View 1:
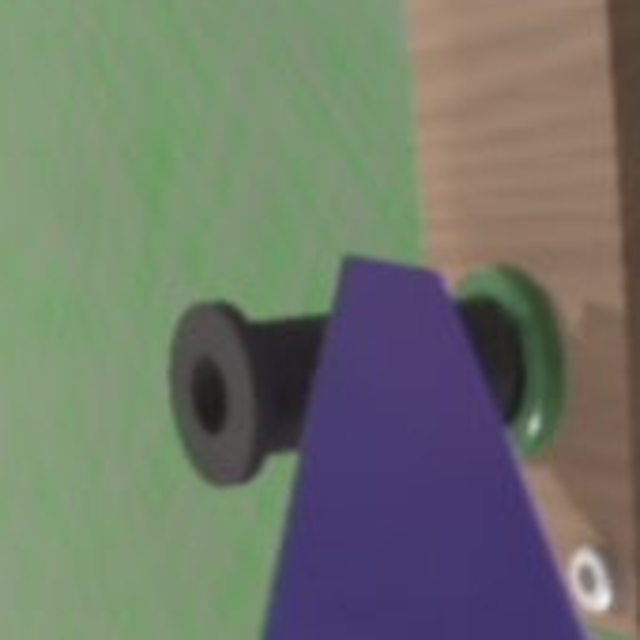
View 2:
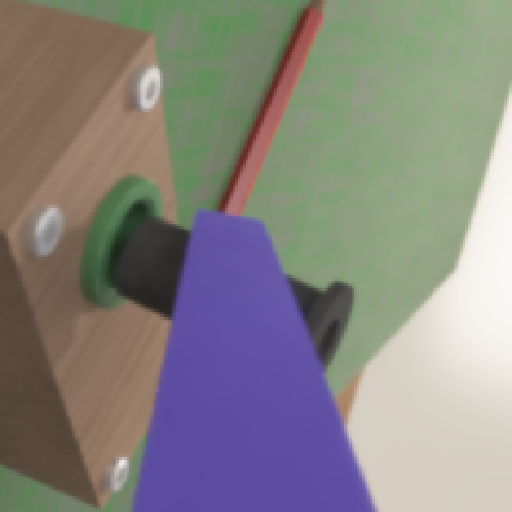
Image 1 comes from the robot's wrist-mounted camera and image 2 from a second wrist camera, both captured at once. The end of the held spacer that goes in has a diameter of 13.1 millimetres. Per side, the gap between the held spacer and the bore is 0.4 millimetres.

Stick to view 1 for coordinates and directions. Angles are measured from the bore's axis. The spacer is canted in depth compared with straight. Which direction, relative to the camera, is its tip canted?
Away from the camera
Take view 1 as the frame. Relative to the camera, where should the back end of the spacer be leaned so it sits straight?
Away from the camera
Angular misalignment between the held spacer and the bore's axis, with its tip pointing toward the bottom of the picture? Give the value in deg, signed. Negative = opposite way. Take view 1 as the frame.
0
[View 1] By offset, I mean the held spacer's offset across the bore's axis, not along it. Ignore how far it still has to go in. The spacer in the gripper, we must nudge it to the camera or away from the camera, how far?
Away from the camera, 1 mm.
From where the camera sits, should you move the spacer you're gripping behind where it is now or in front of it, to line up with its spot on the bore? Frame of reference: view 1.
Behind
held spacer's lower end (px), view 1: [476, 360]
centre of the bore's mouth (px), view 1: [486, 363]
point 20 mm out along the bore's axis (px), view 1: [314, 387]
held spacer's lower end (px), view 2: [139, 256]
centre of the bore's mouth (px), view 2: [132, 246]
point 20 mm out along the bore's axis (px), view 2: [254, 289]
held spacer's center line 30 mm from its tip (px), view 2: [319, 340]
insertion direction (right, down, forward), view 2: [-0.90, -0.34, 0.27]
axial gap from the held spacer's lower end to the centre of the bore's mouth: 2 mm
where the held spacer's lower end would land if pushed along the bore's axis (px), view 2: [129, 253]
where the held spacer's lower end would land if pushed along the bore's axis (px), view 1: [490, 358]
